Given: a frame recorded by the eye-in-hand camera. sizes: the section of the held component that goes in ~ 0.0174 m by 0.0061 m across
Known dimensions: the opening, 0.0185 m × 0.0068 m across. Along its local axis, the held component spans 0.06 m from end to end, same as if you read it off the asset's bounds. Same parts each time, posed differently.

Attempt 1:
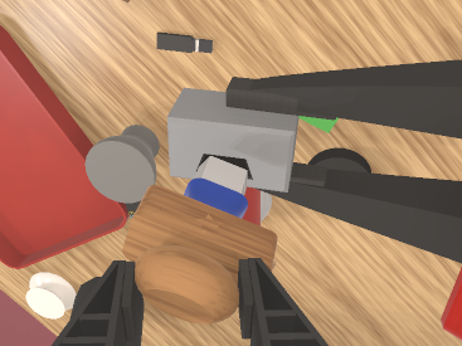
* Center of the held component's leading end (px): (226, 169)
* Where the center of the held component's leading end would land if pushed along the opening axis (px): (230, 156)
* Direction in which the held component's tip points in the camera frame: [0.26, -0.58, 0.77]

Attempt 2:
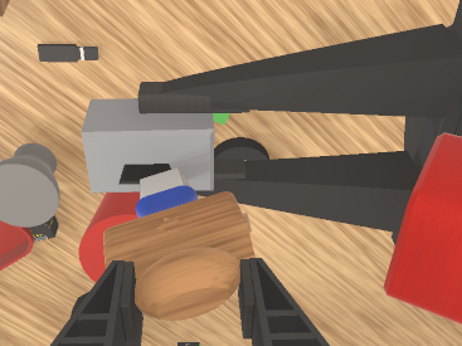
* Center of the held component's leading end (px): (161, 180)
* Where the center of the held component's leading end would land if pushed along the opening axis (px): (161, 177)
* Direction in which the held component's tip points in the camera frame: [-0.17, -0.51, 0.85]

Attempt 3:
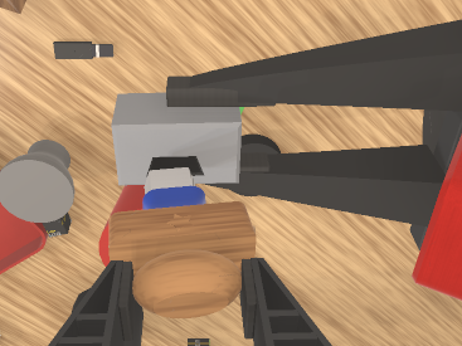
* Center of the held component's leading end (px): (169, 175)
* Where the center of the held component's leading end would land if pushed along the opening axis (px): (169, 166)
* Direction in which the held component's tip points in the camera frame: [-0.12, -0.54, 0.84]

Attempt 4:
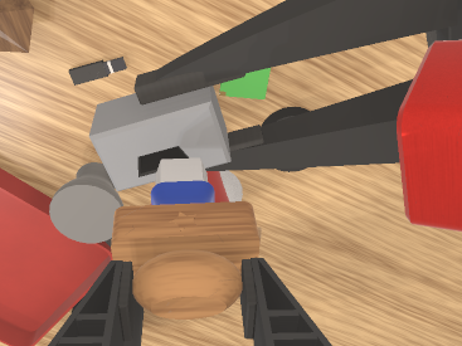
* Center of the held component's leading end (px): (180, 165)
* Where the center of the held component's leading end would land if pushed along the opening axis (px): (180, 154)
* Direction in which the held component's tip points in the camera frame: [-0.04, -0.61, 0.79]

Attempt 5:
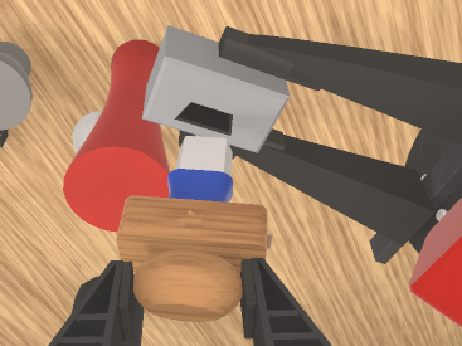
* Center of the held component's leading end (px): (206, 143)
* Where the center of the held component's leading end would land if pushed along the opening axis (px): (205, 122)
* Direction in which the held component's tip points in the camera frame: [0.12, -0.75, 0.65]

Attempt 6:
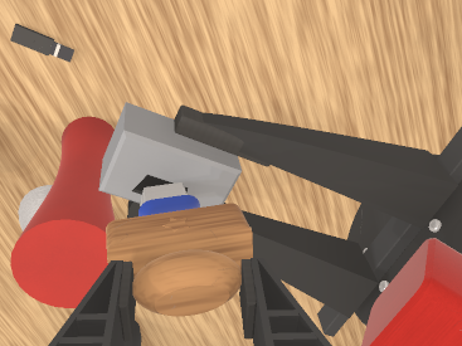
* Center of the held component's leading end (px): (163, 192)
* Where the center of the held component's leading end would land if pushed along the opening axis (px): (163, 190)
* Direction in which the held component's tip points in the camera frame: [-0.15, -0.42, 0.89]

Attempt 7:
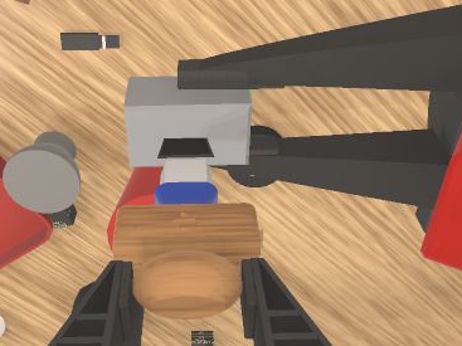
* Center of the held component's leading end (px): (185, 166)
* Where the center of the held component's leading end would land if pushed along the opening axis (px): (185, 148)
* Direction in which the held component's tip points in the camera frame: [-0.01, -0.60, 0.80]

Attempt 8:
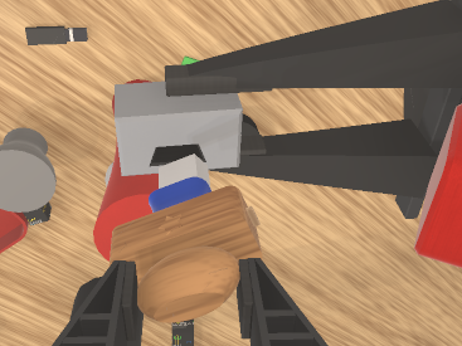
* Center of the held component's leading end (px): (180, 166)
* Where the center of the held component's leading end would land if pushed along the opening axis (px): (177, 149)
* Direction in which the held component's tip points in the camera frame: [-0.04, -0.60, 0.80]
